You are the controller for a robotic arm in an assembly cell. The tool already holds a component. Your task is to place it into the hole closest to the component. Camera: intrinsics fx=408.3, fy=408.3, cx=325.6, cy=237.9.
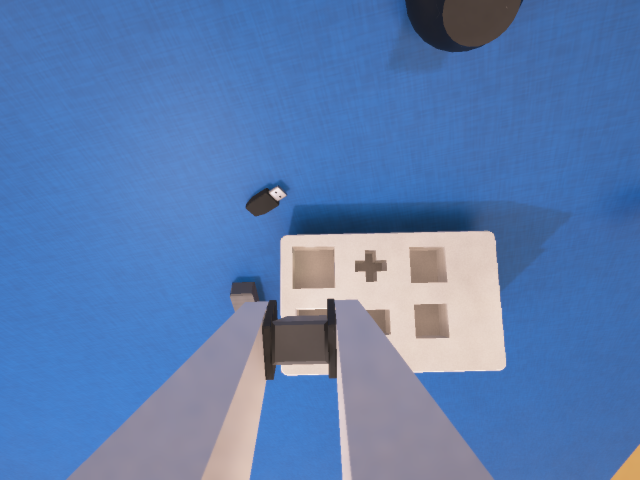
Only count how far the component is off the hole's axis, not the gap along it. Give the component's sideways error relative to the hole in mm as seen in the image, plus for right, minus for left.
-1.4 mm
